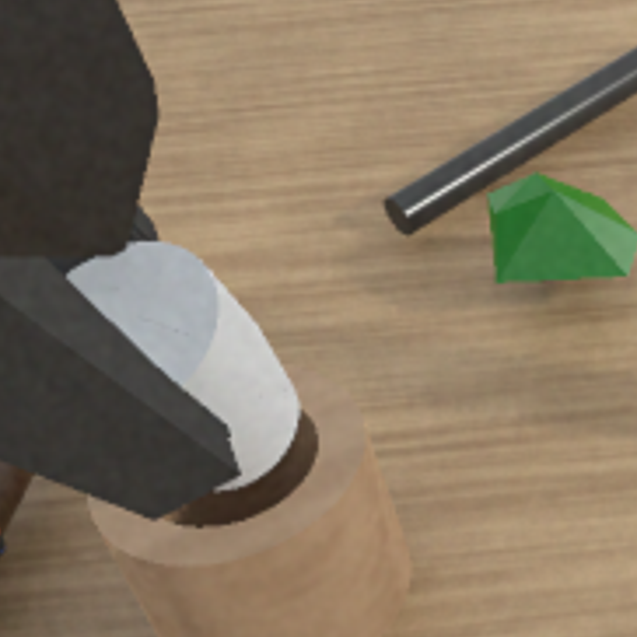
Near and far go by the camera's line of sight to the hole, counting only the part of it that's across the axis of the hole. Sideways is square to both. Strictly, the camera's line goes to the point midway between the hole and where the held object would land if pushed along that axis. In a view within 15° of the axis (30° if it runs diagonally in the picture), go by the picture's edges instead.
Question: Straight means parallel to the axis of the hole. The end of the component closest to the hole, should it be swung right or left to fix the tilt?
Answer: It should be swung left.

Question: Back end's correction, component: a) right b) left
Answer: a

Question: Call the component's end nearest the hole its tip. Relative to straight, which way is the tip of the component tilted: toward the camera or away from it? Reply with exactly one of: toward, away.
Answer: away

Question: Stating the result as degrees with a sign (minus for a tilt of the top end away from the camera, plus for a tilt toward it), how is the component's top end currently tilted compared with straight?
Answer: +12°

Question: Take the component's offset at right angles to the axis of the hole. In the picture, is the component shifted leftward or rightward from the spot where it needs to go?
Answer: It's shifted rightward.

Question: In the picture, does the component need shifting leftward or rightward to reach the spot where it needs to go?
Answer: It needs shifting leftward.

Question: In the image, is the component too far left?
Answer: No
